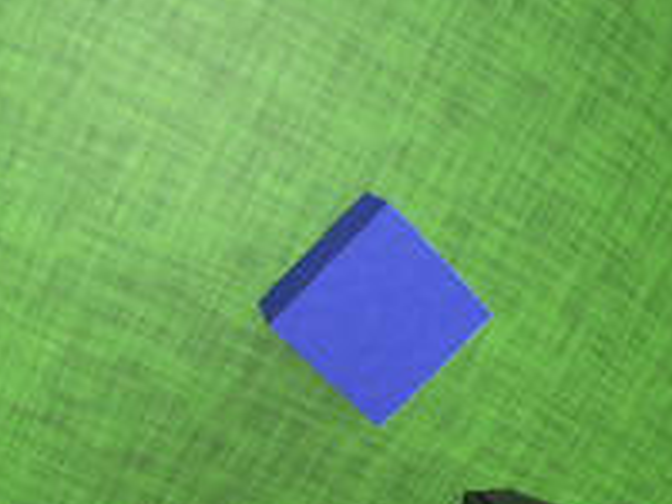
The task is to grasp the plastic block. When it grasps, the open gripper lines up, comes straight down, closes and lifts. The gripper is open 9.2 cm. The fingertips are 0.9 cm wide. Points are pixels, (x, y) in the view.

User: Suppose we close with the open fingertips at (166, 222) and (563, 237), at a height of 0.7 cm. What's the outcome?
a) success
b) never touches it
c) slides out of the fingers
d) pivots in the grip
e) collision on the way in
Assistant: c
